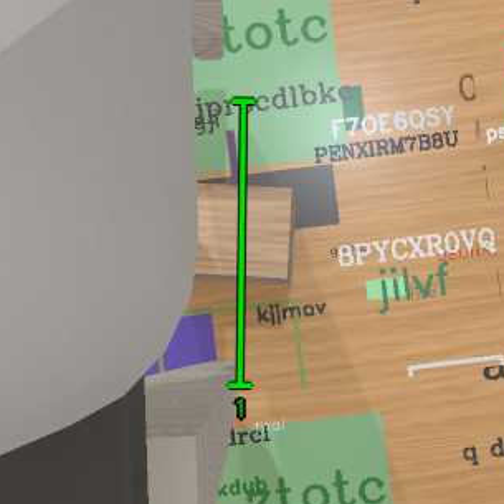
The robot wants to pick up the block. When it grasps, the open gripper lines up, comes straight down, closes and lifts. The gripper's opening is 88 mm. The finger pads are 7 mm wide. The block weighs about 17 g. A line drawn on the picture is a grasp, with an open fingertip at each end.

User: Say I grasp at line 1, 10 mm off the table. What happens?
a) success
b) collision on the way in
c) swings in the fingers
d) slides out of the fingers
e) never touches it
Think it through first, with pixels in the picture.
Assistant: Open fingertips: [239, 385] and [243, 101]
Way in: clear.
The fingers overlap it by 22 mm from their tips.
Width at the pads: 24 mm
Once gripped, the pads press on it head-on.
Weight: about 17 g
Center of mass: [232, 238], 2 mm horizontally from the middle of where it's gripped
The pads can hold that.
Answer: a
